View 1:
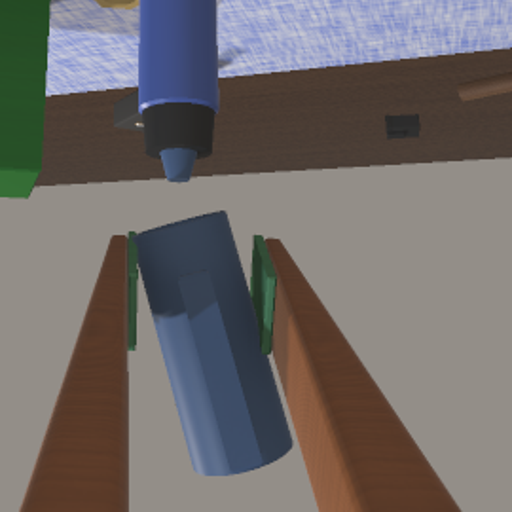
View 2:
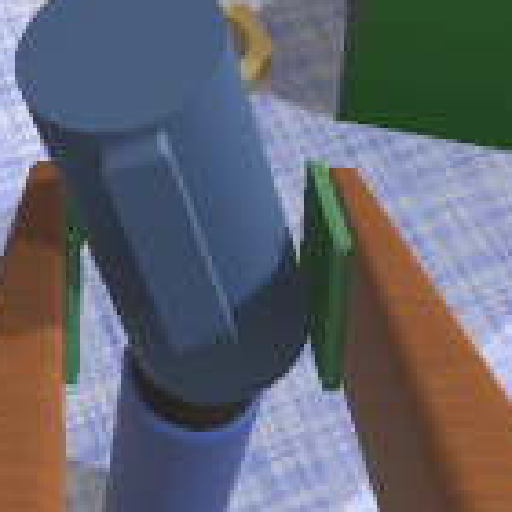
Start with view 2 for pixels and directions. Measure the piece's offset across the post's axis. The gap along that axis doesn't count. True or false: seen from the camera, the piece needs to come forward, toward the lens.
False
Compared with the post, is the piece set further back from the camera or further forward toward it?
Further forward
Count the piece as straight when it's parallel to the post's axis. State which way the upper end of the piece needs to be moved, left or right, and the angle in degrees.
Right, 18.7 degrees
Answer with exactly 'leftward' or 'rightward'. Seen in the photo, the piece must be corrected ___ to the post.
leftward
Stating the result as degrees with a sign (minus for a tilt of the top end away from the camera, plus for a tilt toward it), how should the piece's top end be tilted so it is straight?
+5.9°
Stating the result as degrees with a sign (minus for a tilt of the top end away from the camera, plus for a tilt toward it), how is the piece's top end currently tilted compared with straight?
-5.9°
